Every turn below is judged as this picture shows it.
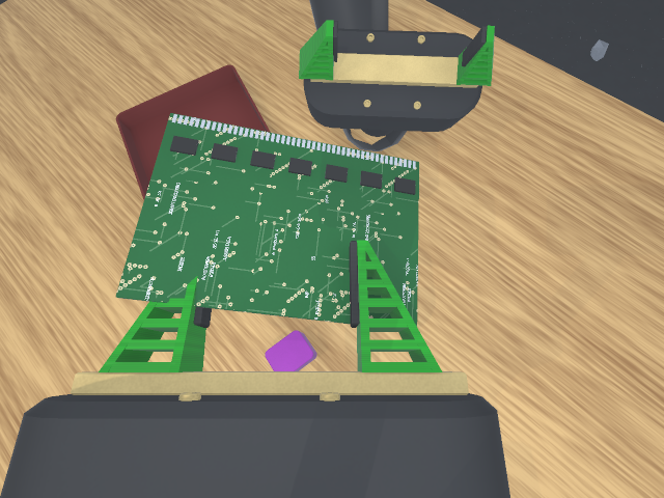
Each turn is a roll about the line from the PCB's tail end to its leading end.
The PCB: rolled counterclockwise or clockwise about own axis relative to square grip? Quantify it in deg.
11 degrees clockwise
